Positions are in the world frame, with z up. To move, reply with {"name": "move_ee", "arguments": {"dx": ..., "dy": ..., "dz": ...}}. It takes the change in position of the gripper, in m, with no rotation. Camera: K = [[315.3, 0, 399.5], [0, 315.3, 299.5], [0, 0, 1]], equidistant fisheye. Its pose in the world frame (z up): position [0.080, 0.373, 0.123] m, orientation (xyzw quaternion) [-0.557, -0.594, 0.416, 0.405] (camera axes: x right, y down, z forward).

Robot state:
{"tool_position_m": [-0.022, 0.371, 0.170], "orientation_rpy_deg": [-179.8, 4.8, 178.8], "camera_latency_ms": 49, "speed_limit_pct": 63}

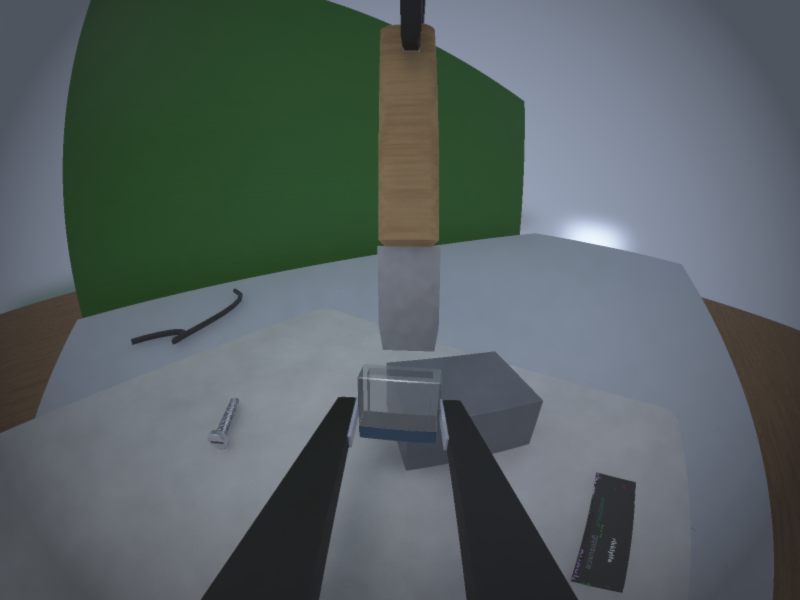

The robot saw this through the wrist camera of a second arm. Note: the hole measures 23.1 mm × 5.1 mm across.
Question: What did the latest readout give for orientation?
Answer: [-179.8, 4.8, 178.8]
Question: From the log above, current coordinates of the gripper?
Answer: [-0.022, 0.371, 0.170]
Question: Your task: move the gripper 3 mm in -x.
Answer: {"name": "move_ee", "arguments": {"dx": -0.003, "dy": 0.000, "dz": 0.000}}
